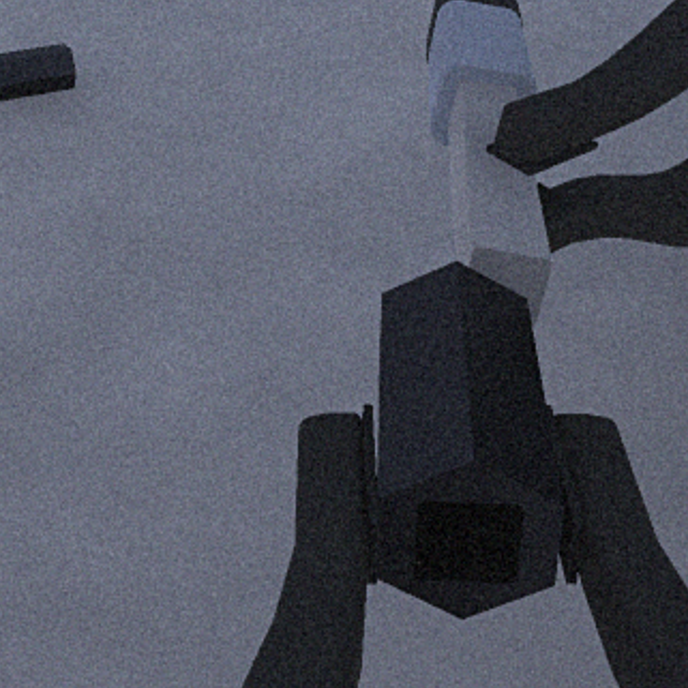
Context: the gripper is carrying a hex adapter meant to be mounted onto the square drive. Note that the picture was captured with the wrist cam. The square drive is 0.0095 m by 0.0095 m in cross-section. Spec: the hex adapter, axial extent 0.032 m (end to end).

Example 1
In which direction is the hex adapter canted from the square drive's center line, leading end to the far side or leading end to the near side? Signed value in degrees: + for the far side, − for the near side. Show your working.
If it were straight, the hex adapter would be seen about 36° from end-on
It's seen about 37° from end-on
Its rear end leans 37 - 36 = 1° to the far side, so its leading end points to the near side
=> -1

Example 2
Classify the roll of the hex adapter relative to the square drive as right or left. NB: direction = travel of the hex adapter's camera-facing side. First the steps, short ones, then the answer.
Across its leading end, its midline runs from [380, 326] to [523, 331]
Matched to the square drive, that would run from [381, 317] to [522, 340]
So it's rolled about 9° left
=> left

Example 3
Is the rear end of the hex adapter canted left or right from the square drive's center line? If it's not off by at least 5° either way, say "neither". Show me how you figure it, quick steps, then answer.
Leading end at [451, 329]
30 mm back along its center line: [466, 525]
If it were straight, that would be at [460, 520]
The difference has a component of 5.2 px right
At about 10.45 px/mm, that's 5.2 / 10.45 = 0.5 mm
Its rear end leans asin(0.5 / 30) = 1° that way, so its leading end points left
=> neither

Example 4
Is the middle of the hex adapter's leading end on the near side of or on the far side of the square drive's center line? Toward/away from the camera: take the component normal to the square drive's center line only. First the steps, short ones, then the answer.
Leading end at [451, 329], square drive at [504, 287]
Gap along the axis ≈ 0.4 mm
Pushed straight on, it lands at [451, 327]
Its miss has a component of 36.7 px to the far side
Scale that way ≈ 7.06 px/mm
Offset = 36.7 / 7.06 = 5.2 mm
=> far side
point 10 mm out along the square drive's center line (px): [511, 339]
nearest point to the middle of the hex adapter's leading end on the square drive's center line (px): [505, 289]
